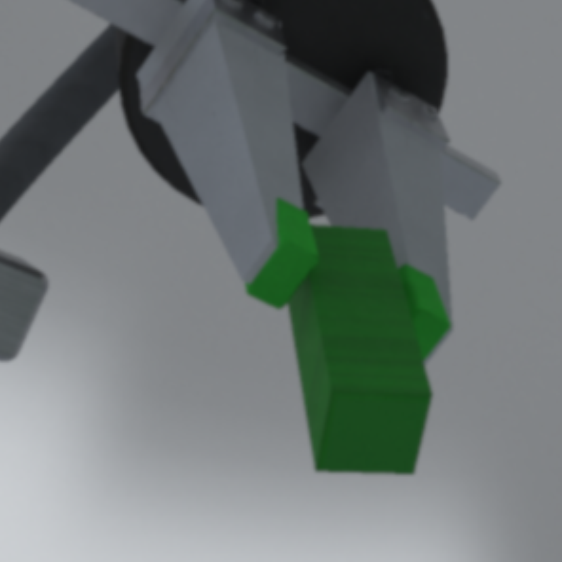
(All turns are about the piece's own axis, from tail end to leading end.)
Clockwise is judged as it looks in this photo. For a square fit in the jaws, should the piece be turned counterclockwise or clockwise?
clockwise
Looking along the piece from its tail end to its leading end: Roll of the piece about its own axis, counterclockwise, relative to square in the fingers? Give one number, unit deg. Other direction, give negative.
-26
